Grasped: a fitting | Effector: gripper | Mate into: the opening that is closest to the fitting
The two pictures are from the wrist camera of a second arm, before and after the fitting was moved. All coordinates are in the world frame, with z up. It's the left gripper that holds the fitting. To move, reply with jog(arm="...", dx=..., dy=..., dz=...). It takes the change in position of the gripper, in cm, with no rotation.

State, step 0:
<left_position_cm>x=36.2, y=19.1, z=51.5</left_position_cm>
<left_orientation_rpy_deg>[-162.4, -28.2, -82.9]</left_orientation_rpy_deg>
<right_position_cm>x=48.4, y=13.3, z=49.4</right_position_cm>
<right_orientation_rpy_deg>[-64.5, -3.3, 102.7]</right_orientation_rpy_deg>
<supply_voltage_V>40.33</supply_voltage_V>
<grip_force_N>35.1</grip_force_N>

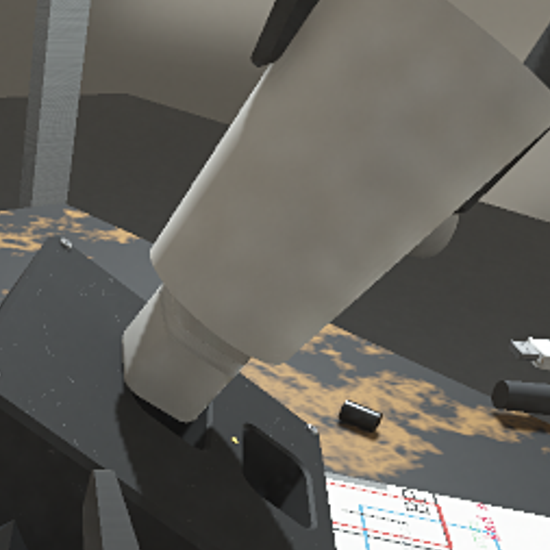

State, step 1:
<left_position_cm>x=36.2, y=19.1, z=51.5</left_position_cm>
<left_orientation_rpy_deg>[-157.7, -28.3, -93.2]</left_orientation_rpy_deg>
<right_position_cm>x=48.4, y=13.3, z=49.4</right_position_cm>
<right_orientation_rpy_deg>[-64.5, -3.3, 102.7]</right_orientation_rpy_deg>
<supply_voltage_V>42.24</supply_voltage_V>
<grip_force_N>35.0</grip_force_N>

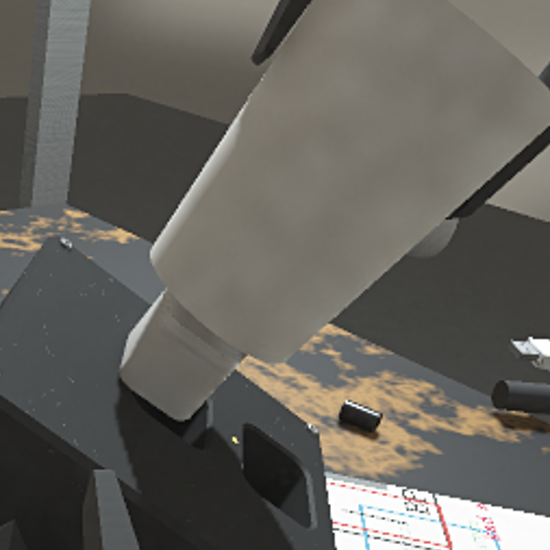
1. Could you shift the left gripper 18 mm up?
jog(arm="left", dx=0.0, dy=0.0, dz=1.8)

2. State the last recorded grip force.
35.0 N
